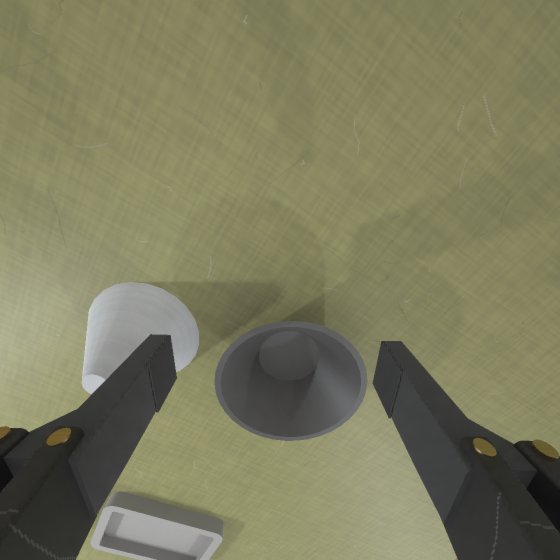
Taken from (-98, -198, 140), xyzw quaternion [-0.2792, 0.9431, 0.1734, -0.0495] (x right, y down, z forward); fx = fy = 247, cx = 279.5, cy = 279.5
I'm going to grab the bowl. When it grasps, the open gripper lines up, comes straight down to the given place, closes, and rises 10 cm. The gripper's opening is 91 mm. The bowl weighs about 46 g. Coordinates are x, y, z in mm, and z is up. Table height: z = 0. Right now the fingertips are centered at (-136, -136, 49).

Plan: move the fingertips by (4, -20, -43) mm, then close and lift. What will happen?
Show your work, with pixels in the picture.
Open fingertips: (212, 283) and (367, 287)
Their height above the table: 6 mm
Way in: clear.
The fingers overlap it by 25 mm from their tips.
They only catch its edge, so the first finger pushes it aside.
Answer: A finger catches its edge, and pushes it aside.
